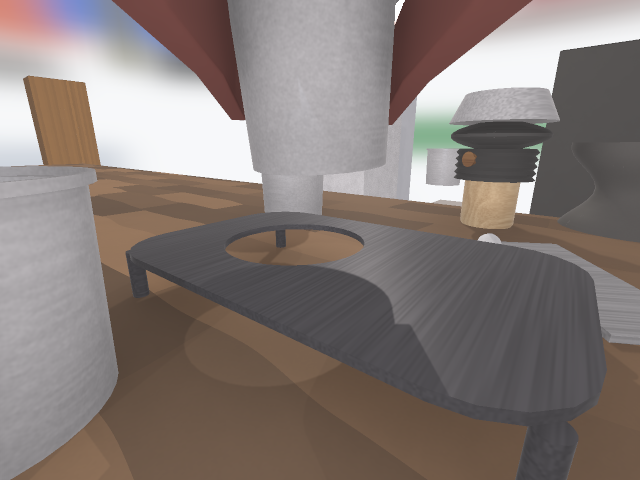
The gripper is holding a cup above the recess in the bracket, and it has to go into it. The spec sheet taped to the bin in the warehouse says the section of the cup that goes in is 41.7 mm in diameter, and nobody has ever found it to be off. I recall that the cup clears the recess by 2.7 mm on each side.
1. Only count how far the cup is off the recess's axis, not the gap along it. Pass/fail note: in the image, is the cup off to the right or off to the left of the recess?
Off to the right

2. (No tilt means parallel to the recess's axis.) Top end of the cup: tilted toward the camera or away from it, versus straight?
Toward

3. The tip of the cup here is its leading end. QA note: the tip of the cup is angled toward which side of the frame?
Right

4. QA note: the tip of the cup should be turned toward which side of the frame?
Left

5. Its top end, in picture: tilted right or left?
left
